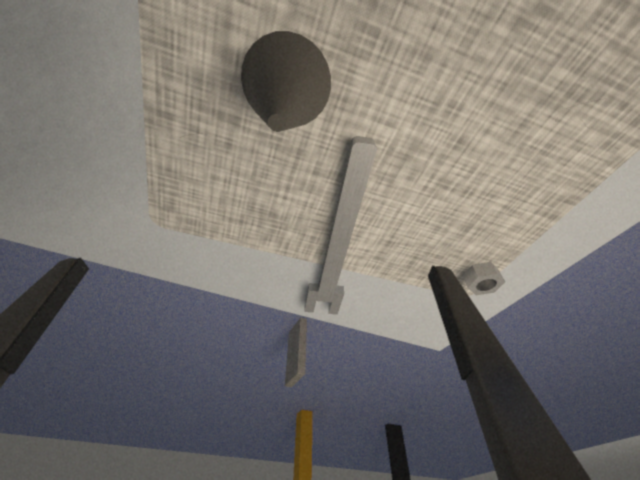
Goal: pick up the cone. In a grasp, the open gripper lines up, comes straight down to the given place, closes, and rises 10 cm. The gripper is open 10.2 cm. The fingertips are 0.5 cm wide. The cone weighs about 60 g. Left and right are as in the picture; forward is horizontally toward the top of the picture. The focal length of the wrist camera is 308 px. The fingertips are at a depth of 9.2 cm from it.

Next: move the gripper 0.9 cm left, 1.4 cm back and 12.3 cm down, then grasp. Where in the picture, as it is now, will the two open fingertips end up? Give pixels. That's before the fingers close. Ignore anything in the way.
(193, 129) and (358, 134)

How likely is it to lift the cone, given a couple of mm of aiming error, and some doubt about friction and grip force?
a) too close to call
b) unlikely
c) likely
b
